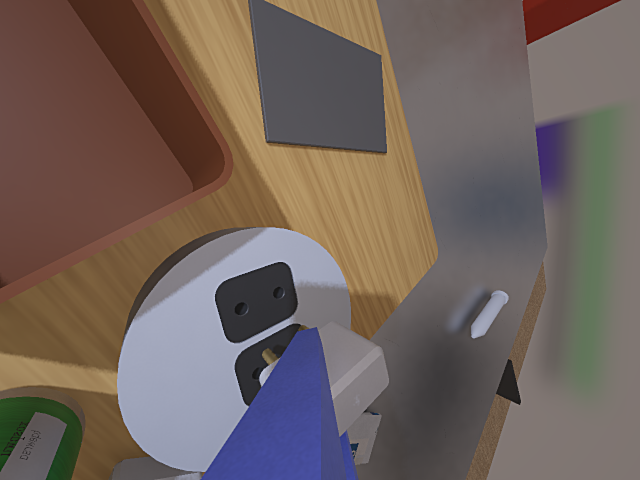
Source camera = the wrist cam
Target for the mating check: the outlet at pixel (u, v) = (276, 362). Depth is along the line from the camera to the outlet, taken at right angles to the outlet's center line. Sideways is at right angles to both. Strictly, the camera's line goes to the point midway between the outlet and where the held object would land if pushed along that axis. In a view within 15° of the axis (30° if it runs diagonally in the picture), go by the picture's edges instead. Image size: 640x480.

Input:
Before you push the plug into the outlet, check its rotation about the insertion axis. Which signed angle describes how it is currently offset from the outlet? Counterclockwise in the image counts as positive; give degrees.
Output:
+6°

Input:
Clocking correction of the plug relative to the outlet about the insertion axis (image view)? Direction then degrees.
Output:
CW 6 deg

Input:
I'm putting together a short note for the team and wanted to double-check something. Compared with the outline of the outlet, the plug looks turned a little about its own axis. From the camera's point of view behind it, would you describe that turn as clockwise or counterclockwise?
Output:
Counterclockwise

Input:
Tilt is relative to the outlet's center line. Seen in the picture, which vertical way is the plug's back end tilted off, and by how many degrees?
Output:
Down, 2°

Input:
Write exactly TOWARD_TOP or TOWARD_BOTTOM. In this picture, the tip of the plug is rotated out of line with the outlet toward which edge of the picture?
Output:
TOWARD_TOP

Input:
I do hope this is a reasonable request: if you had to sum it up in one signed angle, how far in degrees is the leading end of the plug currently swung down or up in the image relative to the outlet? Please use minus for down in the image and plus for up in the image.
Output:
+2°

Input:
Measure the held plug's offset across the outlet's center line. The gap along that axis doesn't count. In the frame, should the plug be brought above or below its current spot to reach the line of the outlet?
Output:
Below

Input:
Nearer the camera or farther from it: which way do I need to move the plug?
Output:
Farther from it.

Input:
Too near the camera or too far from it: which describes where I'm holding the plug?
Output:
Too near the camera.
